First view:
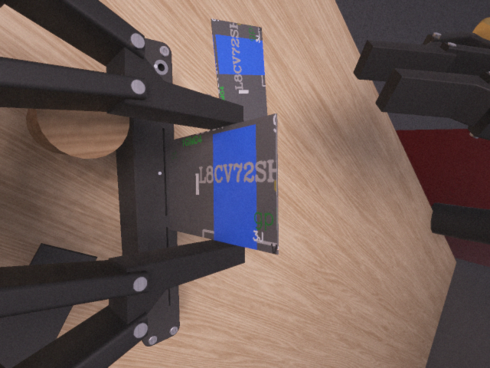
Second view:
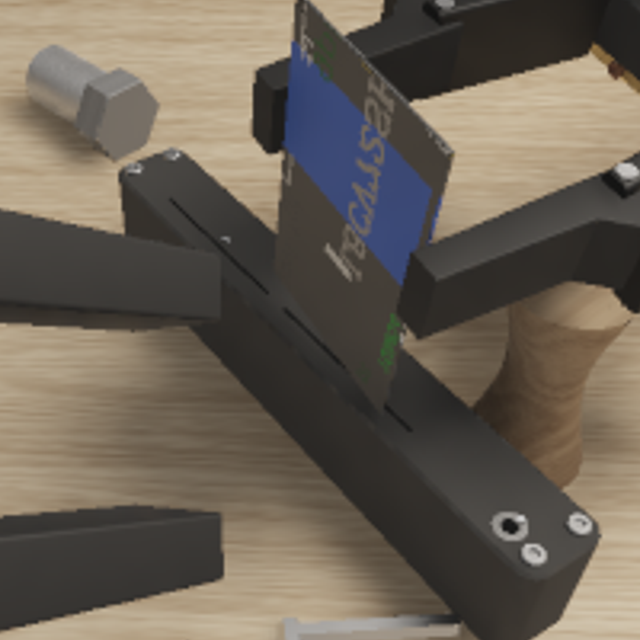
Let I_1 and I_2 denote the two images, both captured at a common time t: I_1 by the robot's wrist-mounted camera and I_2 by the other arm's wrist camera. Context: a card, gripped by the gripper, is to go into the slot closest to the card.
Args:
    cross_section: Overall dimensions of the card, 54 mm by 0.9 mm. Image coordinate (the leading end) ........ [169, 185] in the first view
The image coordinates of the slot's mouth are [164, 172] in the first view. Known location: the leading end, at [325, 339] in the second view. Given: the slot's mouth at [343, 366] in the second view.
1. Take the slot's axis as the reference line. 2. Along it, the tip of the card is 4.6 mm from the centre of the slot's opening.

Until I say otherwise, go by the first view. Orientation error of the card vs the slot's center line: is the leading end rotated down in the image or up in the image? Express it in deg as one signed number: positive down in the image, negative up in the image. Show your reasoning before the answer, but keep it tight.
Leading end at [169, 185]
50 mm back along its center line: [220, 184]
If it were straight, that would be at [215, 198]
The difference has a component of 14.8 px up in the image
At about 2.11 px/mm, that's 14.8 / 2.11 = 7.0 mm
Its back end leans asin(7.0 / 50) = 8° that way, so its leading end points down in the image
Answer: +8
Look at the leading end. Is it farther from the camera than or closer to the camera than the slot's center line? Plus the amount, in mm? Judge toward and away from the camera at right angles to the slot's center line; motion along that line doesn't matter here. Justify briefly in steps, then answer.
The first view: leading end at [169, 185], slot at [164, 172]
The second view: leading end at [325, 339], slot at [343, 366]
Let g be the gap along the axis, d the offset away from the first view's camera, and s the offset downward in the first view
s ≈ 6.6 mm
In the first view it looks 4.4 mm out along the axis: 0.41 g + 0.91 d - 0.04 s = 4.4
In the second view it looks 6.6 mm out along the axis: 0.7 g - 0.3 d + 0.65 s = 6.6
Solving: g = 4.6 mm, d = 3.0 mm
Answer: farther, 3.0 mm
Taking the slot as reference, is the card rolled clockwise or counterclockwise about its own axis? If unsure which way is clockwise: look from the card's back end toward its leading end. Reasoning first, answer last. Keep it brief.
Across its leading end, its midline runs from [169, 143] to [170, 227]
Matched to the slot, that would run from [165, 142] to [173, 226]
So it's rolled about 5° clockwise
Answer: clockwise
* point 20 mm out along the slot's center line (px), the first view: [179, 176]
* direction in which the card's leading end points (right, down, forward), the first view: [-0.68, 0.01, 0.73]
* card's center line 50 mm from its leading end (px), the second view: [348, 202]
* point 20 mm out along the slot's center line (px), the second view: [350, 310]
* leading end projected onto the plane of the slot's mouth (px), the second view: [324, 351]
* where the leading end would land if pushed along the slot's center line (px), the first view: [166, 184]
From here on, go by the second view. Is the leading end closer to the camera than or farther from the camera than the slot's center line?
farther
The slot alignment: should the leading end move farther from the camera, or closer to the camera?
closer
